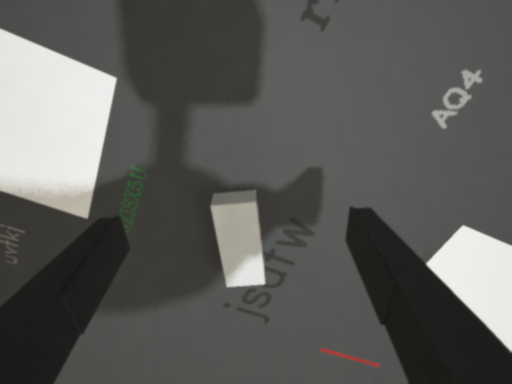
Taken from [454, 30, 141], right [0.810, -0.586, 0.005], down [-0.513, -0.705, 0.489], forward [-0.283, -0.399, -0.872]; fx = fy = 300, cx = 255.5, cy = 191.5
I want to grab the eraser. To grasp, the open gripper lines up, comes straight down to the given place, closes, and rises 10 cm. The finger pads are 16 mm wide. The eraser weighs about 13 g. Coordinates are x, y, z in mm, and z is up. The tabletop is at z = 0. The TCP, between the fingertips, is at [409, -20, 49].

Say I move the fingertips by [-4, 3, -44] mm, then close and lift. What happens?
The fingers miss it, and close on air.

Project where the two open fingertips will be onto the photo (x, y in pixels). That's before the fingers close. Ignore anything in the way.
[149, 179] and [314, 172]

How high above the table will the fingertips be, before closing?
5 mm
